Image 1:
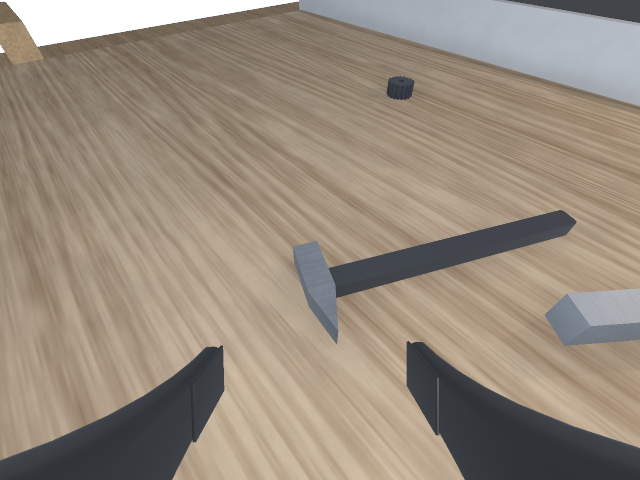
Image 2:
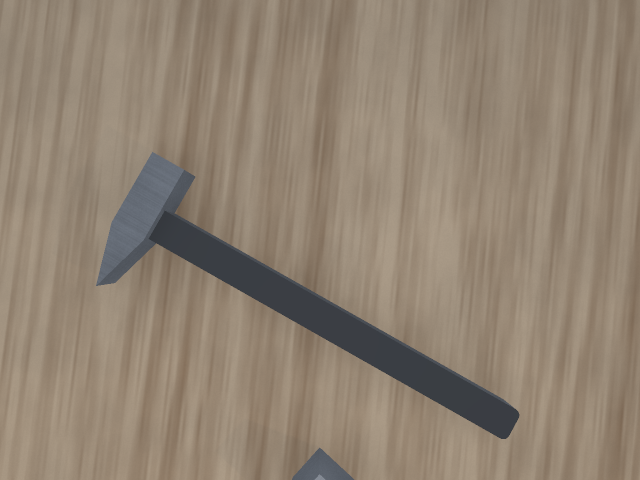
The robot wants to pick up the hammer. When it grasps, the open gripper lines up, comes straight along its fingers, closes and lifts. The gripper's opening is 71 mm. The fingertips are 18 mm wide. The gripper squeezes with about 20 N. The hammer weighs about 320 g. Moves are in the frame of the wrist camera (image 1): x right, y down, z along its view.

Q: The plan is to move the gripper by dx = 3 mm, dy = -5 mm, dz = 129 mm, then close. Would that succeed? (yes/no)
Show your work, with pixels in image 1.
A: Open fingertips: (277, 296) and (365, 294)
Their height above the table: 14 mm
Way in: clear.
The fingers overlap it by 20 mm from their tips.
Width at the pads: 23 mm
Once gripped, the pads press on it about 10° from head-on.
Weight: about 320 g
Center of mass: (341, 276)
The pads can hold that.
Answer: yes
